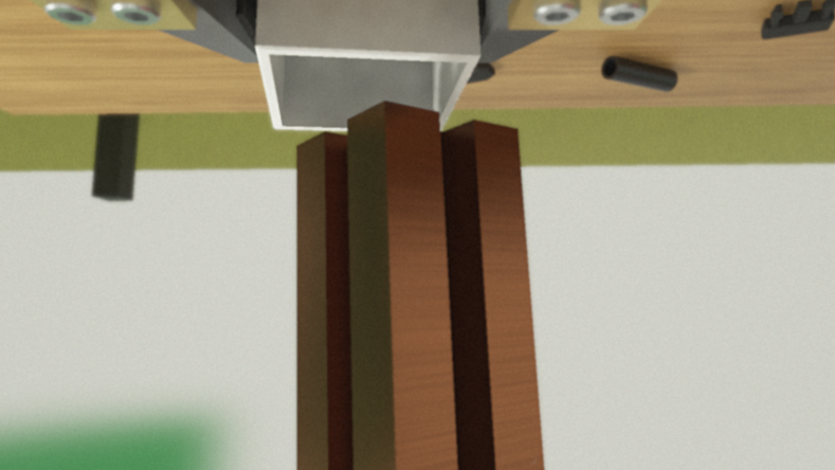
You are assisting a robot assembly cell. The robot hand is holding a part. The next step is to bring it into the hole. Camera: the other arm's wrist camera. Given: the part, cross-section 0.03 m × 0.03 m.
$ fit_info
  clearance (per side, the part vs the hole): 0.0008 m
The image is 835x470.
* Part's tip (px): (404, 137)
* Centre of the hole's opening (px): (363, 98)
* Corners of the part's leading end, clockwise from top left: (296, 145), (384, 100), (518, 128), (418, 162)
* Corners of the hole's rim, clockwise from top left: (268, 53), (467, 62), (433, 131), (282, 126)
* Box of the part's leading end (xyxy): [296, 100, 518, 162]
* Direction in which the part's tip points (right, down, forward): [-0.04, -0.98, 0.20]
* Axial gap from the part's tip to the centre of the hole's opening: 5.8 mm
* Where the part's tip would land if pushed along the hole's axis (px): (403, 108)

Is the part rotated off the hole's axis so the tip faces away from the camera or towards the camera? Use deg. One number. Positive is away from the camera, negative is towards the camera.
-3.8

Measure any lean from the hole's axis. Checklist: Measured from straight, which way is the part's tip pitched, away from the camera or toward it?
The tip is pitched 3.8° toward the camera.

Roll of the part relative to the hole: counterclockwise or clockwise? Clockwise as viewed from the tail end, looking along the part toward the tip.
Clockwise

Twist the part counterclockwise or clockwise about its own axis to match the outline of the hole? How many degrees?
Counterclockwise, 29.3°

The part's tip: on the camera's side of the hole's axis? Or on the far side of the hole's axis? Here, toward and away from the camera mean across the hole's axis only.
Far side

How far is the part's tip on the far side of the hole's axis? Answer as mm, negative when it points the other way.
4.9

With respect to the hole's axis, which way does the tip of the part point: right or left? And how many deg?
Left, 1.3°
